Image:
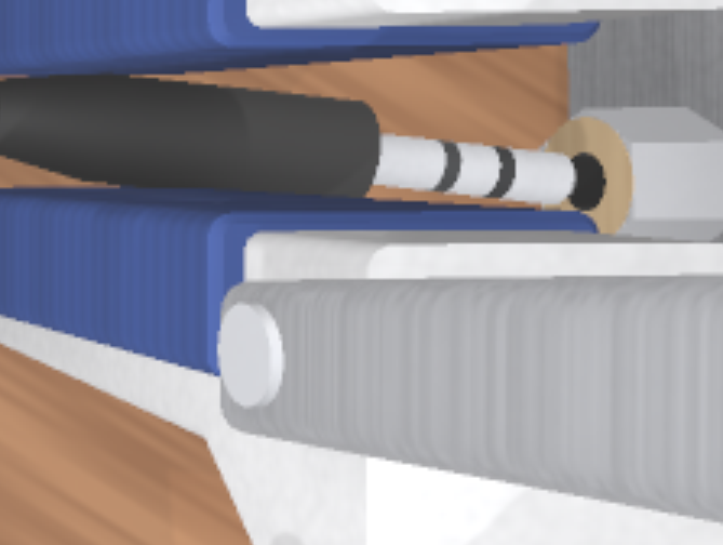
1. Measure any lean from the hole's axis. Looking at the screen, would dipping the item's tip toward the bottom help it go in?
No

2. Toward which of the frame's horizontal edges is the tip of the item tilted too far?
Toward the bottom edge

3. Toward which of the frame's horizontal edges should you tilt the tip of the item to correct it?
Toward the top edge

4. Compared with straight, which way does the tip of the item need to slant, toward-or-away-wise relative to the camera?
Away from the camera

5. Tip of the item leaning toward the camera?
Yes
